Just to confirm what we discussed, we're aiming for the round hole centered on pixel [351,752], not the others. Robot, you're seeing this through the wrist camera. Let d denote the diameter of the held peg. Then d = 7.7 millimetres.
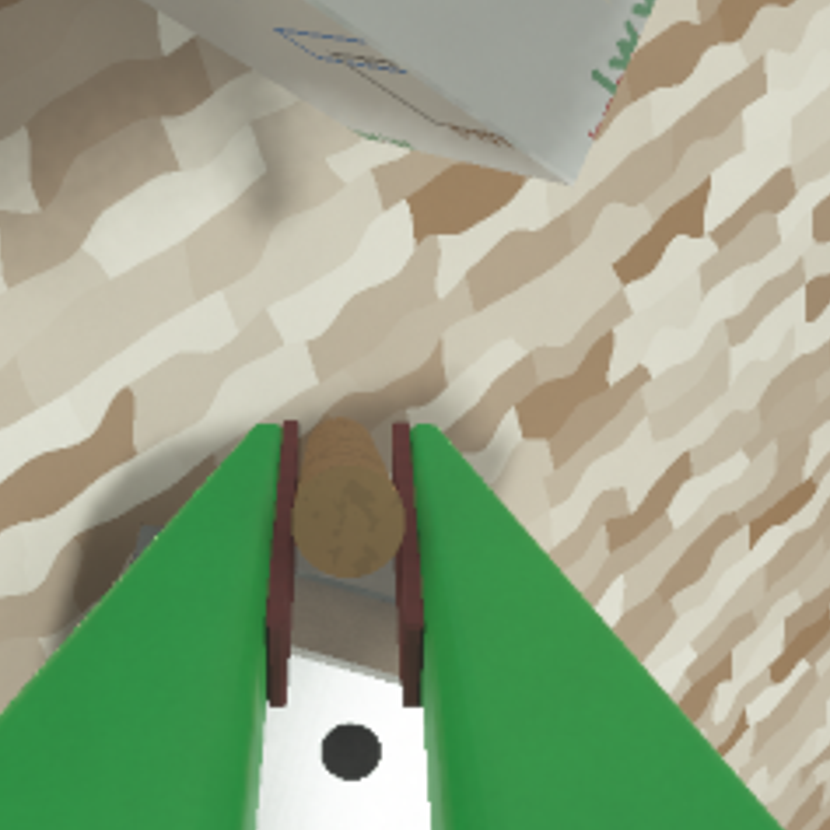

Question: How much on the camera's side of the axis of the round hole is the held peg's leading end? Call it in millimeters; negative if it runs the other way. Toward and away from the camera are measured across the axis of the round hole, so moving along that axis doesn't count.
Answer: 41

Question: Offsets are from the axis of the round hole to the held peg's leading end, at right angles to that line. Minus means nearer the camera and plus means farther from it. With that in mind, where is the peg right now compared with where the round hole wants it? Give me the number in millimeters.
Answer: -41 mm

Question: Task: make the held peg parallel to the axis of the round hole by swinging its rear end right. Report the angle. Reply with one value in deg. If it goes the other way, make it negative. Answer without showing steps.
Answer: -1

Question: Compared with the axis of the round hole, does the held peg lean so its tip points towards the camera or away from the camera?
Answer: Away

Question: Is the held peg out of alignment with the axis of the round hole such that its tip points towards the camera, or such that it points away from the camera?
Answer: Away

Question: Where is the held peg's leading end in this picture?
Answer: (340, 451)

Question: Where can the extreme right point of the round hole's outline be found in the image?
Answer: (382, 752)

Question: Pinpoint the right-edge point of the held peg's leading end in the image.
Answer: (374, 451)

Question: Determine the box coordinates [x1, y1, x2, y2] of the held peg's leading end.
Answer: [306, 417, 374, 485]

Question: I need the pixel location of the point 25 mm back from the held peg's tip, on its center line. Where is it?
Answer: (342, 473)

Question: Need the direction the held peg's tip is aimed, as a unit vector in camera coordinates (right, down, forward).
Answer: [0.01, -0.04, 1.00]

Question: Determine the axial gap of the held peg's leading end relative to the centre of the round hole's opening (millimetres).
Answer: 12

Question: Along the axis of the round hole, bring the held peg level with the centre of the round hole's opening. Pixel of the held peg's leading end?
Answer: (340, 433)

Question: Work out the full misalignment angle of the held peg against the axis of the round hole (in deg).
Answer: 6
